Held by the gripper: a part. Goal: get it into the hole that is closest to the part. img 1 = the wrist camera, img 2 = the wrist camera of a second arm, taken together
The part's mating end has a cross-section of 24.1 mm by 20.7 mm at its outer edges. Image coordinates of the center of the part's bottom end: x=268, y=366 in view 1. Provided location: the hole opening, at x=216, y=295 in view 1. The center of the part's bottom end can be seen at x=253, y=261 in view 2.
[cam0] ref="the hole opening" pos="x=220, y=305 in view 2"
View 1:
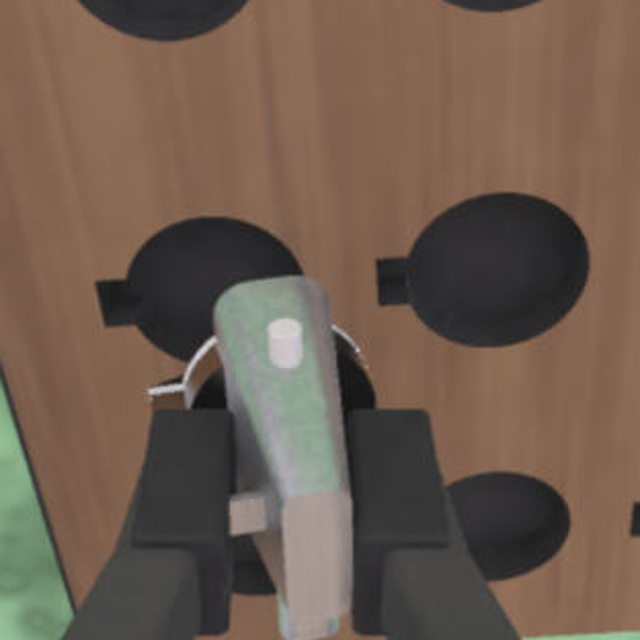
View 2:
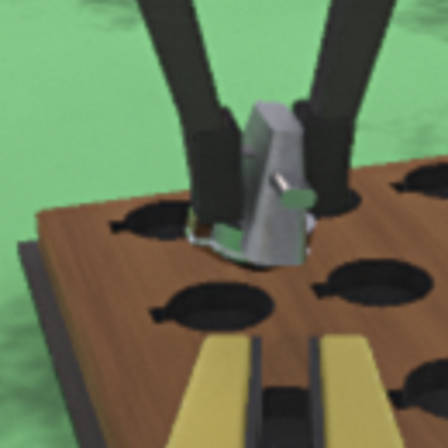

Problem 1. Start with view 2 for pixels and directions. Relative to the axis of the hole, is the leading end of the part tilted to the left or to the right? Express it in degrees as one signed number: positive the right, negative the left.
-9.7
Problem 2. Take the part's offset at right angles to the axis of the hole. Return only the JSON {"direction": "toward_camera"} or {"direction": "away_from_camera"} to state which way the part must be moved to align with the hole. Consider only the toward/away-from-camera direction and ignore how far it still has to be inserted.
{"direction": "away_from_camera"}
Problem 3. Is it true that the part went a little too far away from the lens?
No
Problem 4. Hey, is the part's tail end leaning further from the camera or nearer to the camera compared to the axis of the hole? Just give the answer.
further
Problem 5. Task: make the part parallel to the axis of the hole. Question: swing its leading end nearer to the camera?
no
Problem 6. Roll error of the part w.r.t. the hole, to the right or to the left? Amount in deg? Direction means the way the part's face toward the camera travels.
2.7 degrees left
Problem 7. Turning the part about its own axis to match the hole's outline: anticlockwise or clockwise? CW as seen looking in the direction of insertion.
anticlockwise
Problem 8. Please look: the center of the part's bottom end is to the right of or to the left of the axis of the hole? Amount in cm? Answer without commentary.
0.7 cm right
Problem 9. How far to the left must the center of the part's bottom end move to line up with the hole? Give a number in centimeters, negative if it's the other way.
0.7
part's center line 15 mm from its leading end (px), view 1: x=291, y=452
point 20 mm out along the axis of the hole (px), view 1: x=204, y=399
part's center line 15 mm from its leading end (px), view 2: x=266, y=190
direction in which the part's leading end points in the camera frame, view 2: [-0.13, 0.86, 0.49]
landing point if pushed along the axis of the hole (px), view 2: x=254, y=308
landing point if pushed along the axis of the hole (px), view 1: x=270, y=313
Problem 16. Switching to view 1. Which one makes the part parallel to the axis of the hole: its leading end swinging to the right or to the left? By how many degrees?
9.8 degrees right
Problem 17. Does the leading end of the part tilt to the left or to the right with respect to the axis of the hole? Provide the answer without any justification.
left
